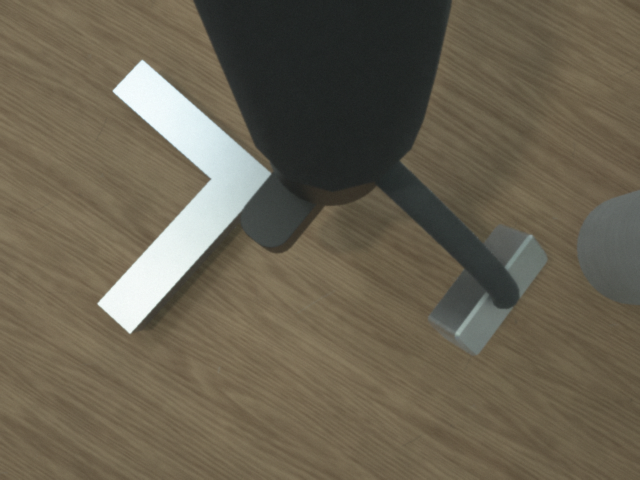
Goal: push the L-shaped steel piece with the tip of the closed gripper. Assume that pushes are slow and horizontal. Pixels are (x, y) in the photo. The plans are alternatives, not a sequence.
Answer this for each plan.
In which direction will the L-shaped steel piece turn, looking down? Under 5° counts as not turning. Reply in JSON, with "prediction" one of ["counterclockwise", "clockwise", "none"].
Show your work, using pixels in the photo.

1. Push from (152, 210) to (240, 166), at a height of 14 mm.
Center of mass: (186, 194)
The line of the push goes through the center of mass.
That leaves almost no lever to turn it.
Answer: {"prediction": "none"}

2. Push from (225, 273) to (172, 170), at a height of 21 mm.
Center of mass: (186, 194)
The line of the push goes through the center of mass.
That leaves almost no lever to turn it.
Answer: {"prediction": "none"}

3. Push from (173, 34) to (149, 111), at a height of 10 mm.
Center of mass: (186, 194)
Looking along the push, its line passes 43 mm right of the center of mass.
Pushing on the right turns it counterclockwise.
Answer: {"prediction": "counterclockwise"}

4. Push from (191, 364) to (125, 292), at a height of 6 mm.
Center of mass: (186, 194)
Looking along the push, its line passes 77 mm left of the center of mass.
Pushing on the left turns it clockwise.
Answer: {"prediction": "clockwise"}

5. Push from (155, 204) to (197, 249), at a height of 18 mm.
Center of mass: (186, 194)
Looking along the push, its line passes 20 mm right of the center of mass.
Pushing on the right turns it counterclockwise.
Answer: {"prediction": "counterclockwise"}

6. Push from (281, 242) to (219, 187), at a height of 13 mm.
Center of mass: (186, 194)
Looking along the push, its line passes 19 mm right of the center of mass.
Pushing on the right turns it counterclockwise.
Answer: {"prediction": "counterclockwise"}
